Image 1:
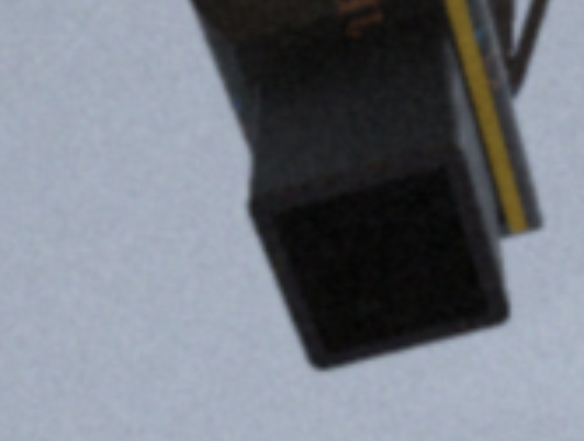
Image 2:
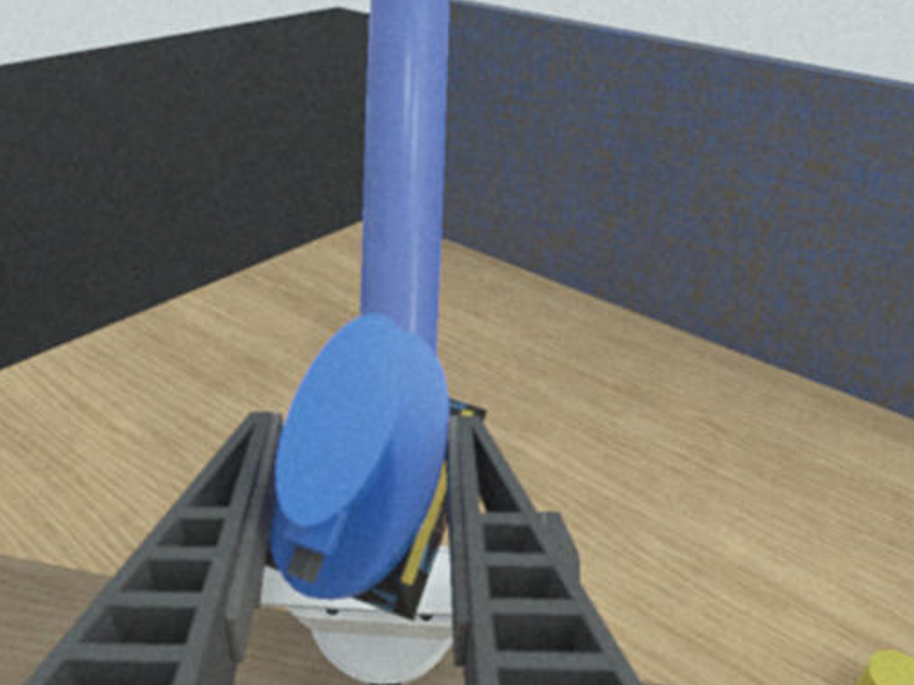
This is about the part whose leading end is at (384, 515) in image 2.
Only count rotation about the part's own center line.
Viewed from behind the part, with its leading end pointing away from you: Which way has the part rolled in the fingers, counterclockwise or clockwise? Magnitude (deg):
clockwise, 19.0°

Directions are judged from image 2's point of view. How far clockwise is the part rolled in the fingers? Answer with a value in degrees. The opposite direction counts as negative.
+19.0
